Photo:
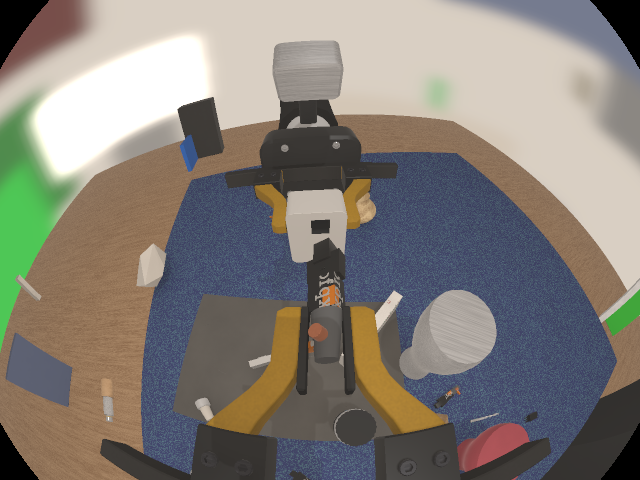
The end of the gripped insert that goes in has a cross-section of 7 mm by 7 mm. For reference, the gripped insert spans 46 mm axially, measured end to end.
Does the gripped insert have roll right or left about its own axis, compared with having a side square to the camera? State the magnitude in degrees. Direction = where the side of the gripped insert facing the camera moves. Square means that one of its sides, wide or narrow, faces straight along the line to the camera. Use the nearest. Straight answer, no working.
left, 30°
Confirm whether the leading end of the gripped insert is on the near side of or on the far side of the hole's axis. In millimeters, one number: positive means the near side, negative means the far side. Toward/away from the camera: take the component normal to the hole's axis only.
-2
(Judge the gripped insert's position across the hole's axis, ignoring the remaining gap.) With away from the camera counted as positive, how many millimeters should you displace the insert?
-2 mm
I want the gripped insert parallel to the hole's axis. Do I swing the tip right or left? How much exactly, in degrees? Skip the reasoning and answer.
left, 3°
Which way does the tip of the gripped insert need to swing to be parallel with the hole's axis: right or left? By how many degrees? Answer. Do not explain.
left, 3°
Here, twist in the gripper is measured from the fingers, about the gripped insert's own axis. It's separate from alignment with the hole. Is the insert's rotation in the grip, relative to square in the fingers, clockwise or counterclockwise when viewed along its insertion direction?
Counterclockwise
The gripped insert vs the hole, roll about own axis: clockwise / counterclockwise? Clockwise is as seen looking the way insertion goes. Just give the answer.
counterclockwise
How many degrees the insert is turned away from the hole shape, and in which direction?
31° counterclockwise
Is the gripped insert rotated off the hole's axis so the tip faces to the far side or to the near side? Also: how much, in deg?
far side, 5°
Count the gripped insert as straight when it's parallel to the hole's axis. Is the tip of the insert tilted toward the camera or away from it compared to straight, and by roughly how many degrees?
Away from the camera, 5°
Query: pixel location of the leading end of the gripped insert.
(325, 246)
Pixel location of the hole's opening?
(320, 227)
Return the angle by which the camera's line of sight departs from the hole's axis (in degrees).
42°
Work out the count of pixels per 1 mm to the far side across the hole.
1.8
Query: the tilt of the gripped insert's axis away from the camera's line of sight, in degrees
42°
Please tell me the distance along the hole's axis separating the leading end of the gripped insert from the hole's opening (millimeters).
10 mm
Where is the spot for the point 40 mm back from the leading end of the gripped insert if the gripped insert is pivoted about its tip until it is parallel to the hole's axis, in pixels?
(334, 344)
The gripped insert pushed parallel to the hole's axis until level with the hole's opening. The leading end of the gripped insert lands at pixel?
(324, 229)
